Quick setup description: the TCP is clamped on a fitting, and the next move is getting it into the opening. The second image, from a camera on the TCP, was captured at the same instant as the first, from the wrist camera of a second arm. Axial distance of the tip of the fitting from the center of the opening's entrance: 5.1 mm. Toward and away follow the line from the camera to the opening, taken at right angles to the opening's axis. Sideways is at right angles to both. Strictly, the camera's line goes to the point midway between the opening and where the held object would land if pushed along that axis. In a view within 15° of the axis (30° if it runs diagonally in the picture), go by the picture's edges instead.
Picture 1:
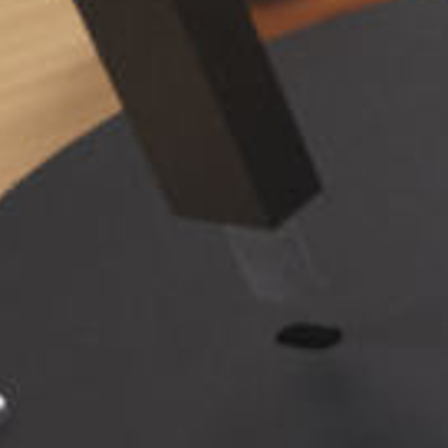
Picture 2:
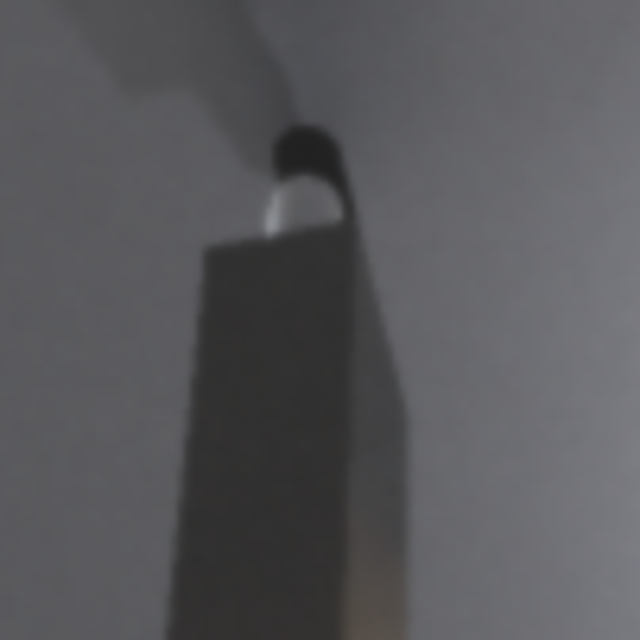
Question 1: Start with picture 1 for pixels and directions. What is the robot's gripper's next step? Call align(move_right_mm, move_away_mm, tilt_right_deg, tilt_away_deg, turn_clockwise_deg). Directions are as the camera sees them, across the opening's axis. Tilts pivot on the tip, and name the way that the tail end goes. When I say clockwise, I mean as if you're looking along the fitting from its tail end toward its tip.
align(0.0, -0.1, -1, 0, 0)
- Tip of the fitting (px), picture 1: (288, 293)
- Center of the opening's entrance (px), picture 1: (309, 336)
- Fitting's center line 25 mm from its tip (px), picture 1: (179, 45)
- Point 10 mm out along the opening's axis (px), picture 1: (269, 248)
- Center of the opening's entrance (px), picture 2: (314, 186)
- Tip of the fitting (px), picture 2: (313, 235)
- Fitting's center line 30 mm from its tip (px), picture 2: (295, 594)
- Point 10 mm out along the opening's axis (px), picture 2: (312, 282)
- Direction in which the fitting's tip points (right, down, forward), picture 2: [0.01, -0.37, 0.93]
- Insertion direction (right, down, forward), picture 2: [0.00, -0.37, 0.93]
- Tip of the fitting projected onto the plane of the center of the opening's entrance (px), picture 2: (314, 187)
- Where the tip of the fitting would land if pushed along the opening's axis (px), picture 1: (308, 336)
